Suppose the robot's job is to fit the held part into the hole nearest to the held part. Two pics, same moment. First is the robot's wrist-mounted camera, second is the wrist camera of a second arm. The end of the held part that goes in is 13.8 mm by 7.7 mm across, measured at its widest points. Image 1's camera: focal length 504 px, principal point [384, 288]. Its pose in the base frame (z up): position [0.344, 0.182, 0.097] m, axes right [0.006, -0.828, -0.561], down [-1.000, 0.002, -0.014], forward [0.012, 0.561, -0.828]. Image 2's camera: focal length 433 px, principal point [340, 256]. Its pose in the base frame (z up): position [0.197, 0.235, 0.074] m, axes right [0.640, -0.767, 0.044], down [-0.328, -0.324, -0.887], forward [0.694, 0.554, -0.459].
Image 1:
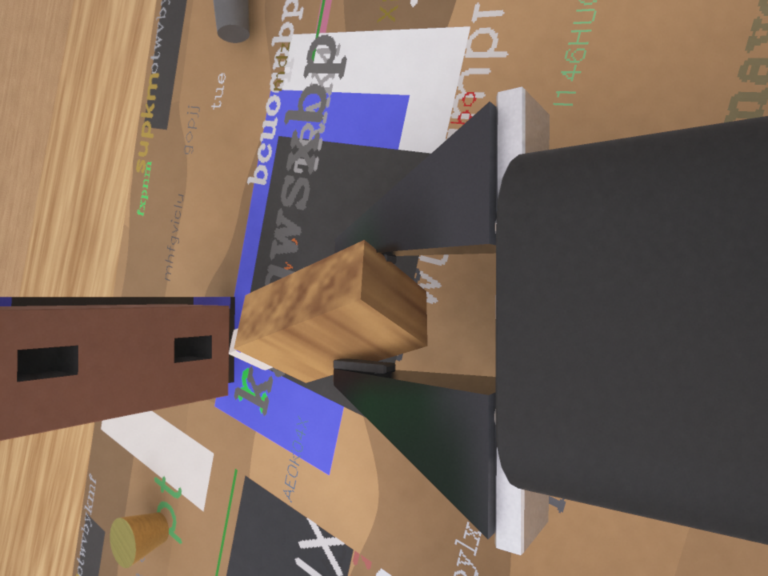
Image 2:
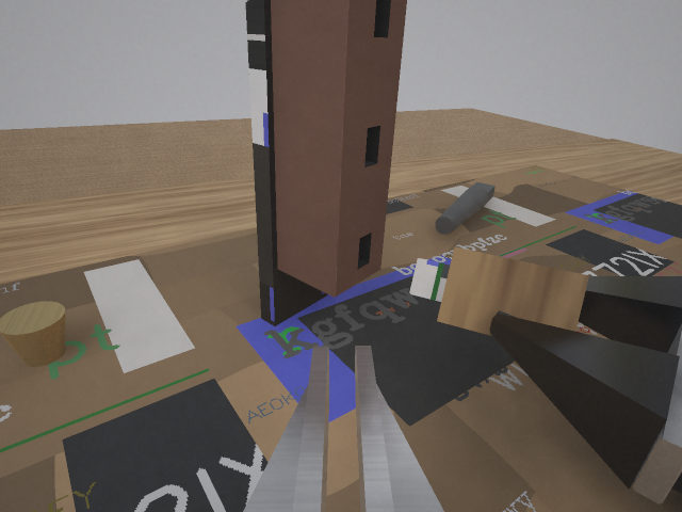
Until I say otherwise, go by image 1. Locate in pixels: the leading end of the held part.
[248, 350]
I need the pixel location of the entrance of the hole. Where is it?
[193, 348]
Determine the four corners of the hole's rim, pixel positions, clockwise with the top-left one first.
[174, 338], [212, 335], [211, 358], [173, 363]
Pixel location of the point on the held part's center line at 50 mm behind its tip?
[379, 301]
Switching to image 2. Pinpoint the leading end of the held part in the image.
[414, 275]
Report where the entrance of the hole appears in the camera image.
[364, 251]
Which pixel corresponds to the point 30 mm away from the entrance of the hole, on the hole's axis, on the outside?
[429, 277]
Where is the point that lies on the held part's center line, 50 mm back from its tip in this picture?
[556, 309]
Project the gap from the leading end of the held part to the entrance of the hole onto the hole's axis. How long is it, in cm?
2.4 cm
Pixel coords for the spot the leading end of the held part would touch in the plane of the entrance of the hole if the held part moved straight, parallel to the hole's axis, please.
[365, 255]
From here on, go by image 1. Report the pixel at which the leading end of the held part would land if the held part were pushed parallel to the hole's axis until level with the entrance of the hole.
[199, 346]
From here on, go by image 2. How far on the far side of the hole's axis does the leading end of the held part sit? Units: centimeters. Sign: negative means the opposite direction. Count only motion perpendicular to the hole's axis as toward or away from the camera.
0.2
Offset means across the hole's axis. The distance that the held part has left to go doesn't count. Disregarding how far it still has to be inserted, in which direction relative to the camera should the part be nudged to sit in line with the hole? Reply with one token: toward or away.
toward
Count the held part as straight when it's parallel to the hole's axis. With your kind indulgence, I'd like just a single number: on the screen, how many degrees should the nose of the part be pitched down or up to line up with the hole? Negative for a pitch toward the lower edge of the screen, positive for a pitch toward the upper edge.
+8.5°
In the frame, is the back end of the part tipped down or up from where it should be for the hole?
up
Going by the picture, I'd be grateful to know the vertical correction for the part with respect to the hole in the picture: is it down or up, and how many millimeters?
Up, 2 mm
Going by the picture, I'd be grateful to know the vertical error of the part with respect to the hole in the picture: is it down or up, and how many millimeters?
Down, 2 mm
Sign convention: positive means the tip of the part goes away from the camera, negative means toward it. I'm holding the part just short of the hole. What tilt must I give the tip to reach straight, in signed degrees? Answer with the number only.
16.1
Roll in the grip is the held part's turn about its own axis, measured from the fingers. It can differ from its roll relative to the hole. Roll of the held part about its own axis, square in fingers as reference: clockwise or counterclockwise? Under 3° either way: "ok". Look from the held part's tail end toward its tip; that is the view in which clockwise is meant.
Clockwise
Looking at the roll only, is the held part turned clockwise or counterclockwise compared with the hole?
Clockwise
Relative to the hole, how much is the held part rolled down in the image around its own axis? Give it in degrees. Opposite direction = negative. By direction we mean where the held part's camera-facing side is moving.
-27.6
